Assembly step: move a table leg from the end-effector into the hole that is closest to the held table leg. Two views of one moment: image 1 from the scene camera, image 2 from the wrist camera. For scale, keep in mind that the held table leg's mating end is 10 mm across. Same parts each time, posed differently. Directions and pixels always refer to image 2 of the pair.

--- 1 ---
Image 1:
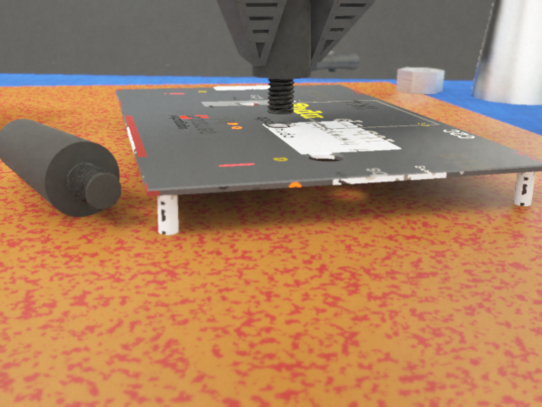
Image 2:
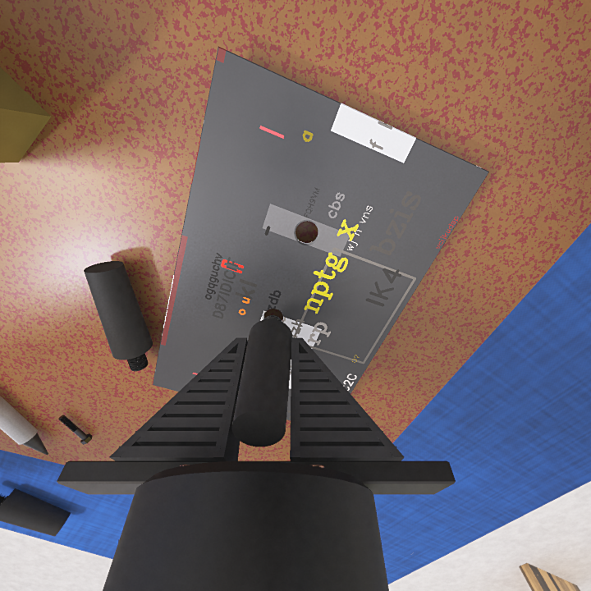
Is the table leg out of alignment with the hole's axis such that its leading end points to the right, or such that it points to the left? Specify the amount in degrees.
0 degrees

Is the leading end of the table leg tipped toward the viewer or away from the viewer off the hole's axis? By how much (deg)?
0 degrees

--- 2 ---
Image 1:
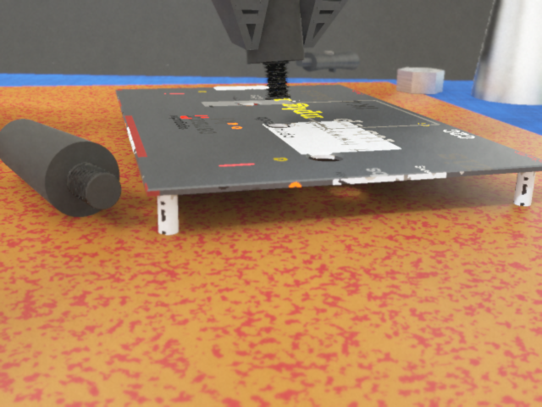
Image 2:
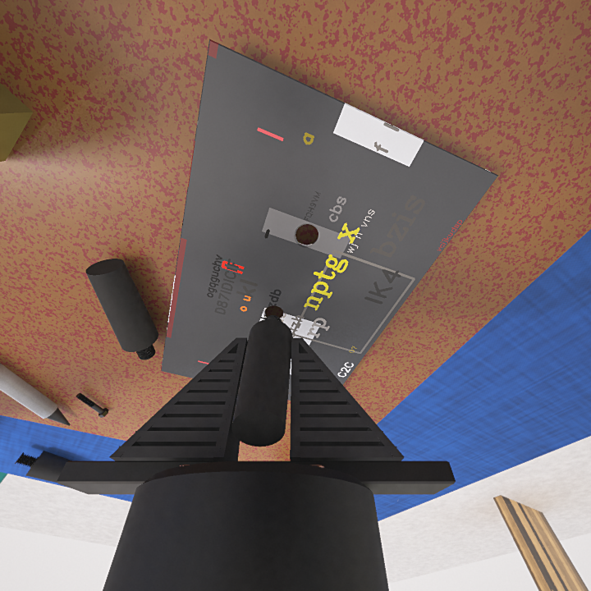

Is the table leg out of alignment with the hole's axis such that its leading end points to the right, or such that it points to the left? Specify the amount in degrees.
1 degree right

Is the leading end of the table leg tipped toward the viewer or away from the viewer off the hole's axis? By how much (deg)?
9 degrees away

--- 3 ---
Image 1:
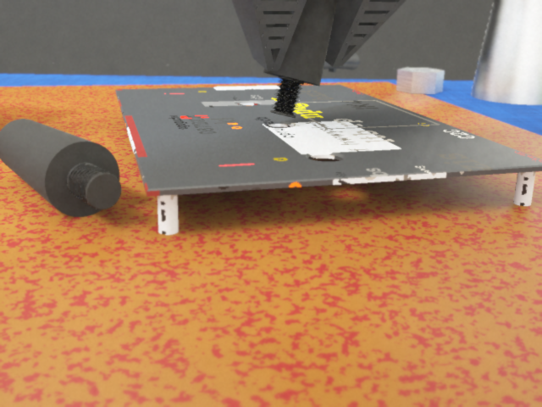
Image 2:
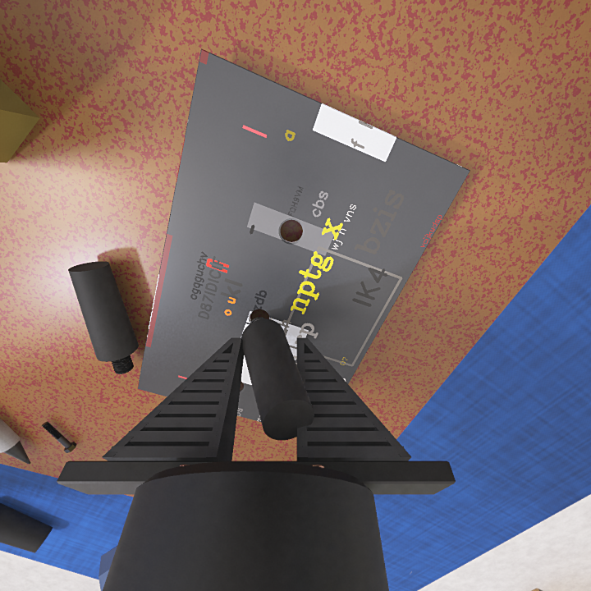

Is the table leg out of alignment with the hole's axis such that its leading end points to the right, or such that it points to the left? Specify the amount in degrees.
15 degrees left

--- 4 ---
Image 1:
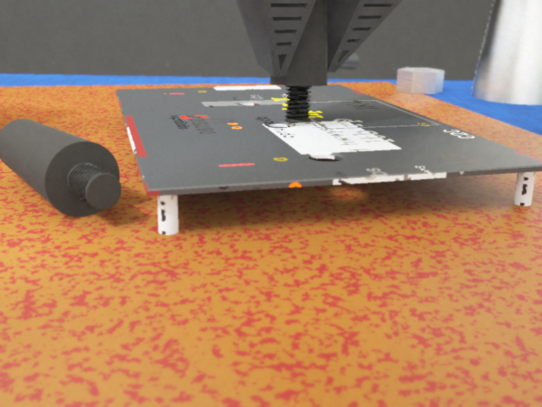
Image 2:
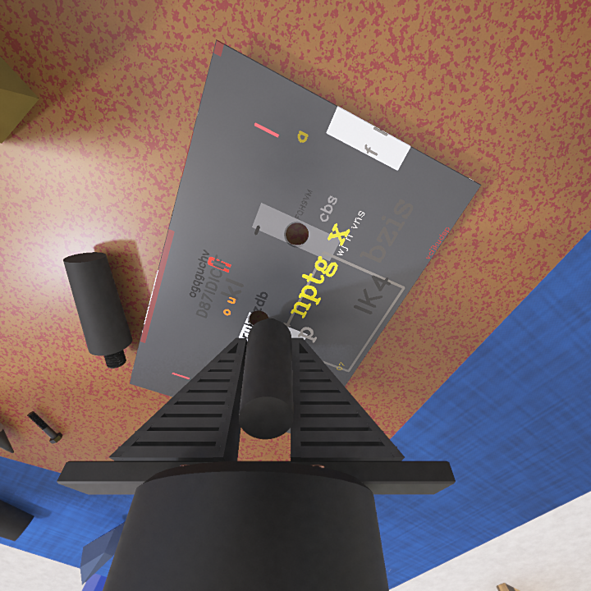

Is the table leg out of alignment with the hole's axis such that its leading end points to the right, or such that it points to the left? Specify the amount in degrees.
3 degrees left

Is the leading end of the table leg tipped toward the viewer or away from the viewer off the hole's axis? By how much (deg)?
5 degrees away

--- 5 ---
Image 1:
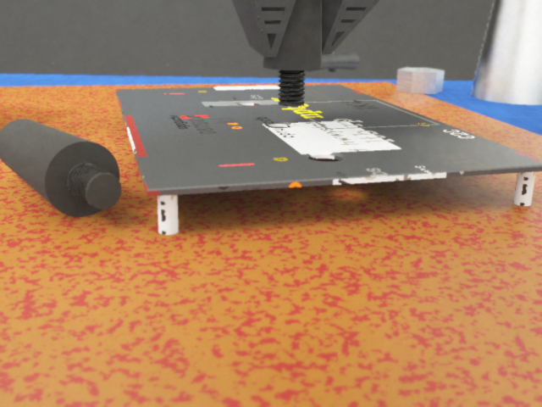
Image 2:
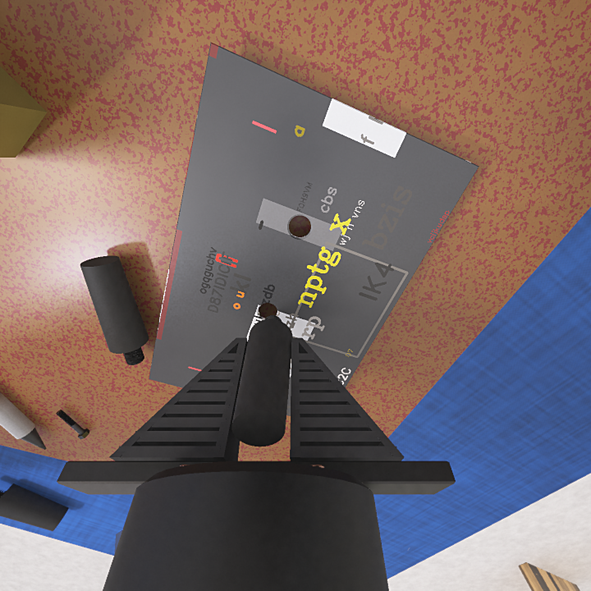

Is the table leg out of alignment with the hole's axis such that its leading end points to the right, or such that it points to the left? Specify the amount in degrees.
0 degrees

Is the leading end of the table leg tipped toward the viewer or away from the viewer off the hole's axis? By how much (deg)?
0 degrees
